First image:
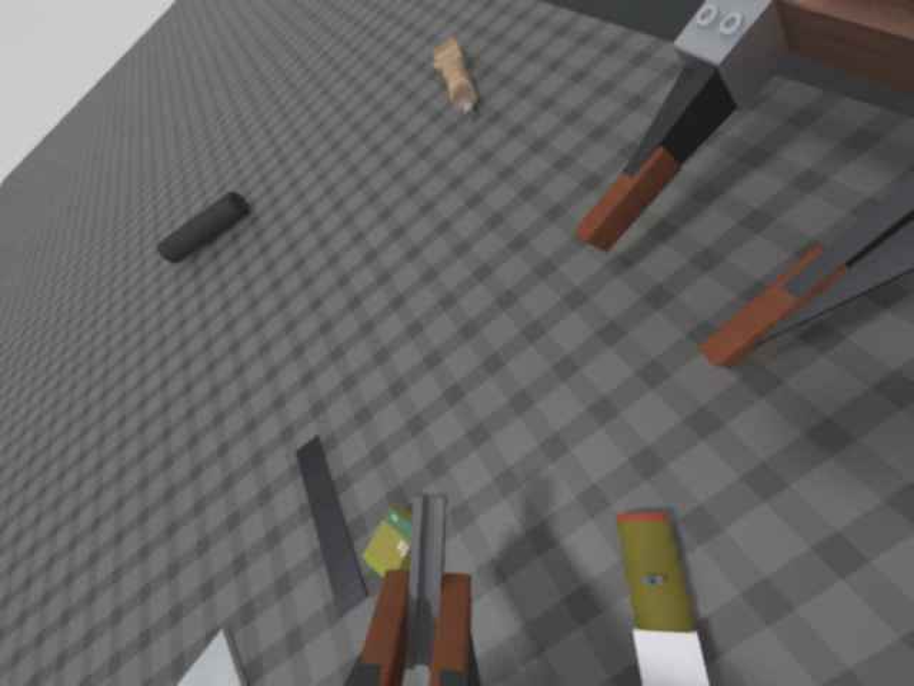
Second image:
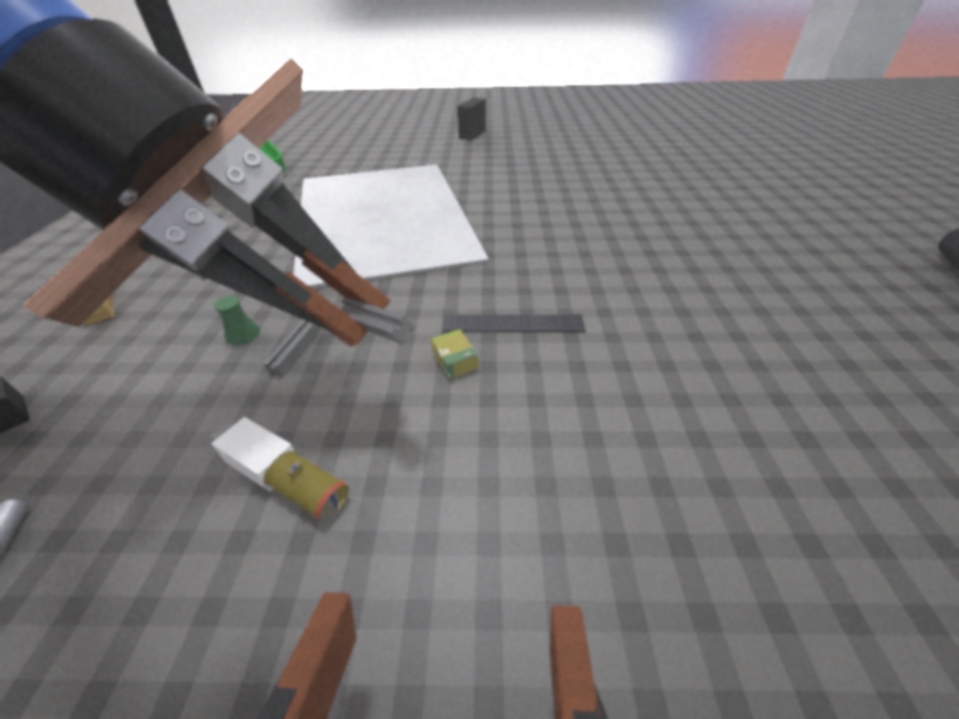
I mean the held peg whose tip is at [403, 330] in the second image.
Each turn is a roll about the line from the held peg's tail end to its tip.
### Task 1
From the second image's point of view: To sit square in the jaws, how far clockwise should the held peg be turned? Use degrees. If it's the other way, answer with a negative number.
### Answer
0
